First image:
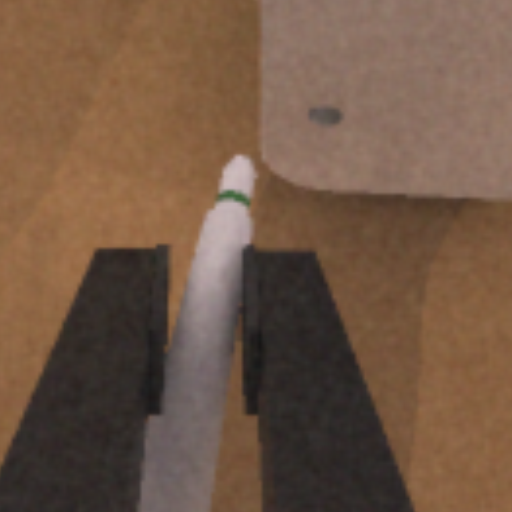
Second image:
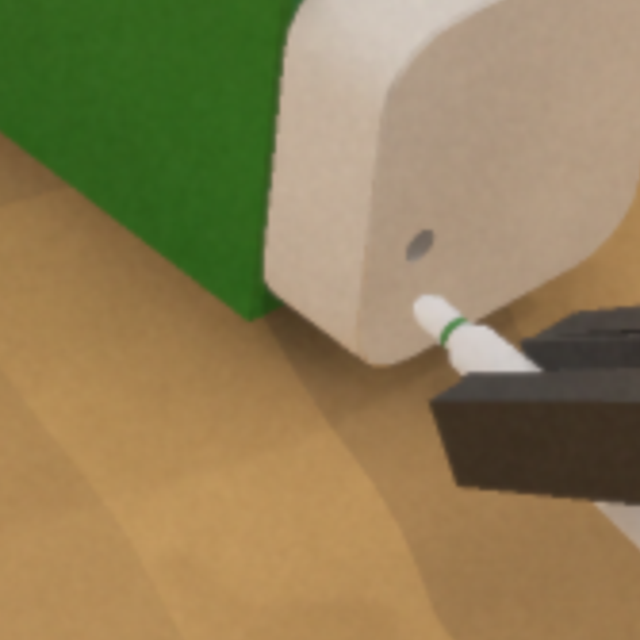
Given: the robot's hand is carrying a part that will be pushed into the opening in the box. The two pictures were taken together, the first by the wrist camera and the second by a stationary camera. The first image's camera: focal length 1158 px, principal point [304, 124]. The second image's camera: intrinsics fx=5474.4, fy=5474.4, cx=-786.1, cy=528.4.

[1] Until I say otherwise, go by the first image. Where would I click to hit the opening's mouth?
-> [324, 116]
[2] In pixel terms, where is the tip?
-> [242, 161]
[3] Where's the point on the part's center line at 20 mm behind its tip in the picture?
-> [211, 304]
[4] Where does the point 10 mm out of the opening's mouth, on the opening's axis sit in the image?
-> [321, 179]
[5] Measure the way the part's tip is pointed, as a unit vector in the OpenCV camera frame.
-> [0.14, -0.80, 0.59]
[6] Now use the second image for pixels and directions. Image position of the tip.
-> [421, 303]
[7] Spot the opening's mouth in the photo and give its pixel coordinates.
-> [419, 245]
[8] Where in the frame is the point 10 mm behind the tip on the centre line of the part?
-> [477, 352]
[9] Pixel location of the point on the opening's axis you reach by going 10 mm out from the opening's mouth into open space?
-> [480, 290]
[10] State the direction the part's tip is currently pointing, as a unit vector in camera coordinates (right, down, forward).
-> [-0.49, -0.58, 0.65]
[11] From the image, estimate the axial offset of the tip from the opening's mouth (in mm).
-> 10.2
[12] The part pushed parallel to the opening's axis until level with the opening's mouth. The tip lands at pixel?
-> [359, 257]
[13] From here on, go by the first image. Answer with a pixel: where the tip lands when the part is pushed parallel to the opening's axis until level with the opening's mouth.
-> [248, 95]
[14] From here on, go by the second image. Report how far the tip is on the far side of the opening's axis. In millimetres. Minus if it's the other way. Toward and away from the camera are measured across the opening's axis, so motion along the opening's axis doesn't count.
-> -9.2
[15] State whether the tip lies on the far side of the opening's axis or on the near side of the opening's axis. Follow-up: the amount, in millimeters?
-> 9.2 mm to the near side
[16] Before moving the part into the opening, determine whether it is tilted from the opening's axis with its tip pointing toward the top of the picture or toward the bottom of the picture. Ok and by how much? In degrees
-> 4 degrees up
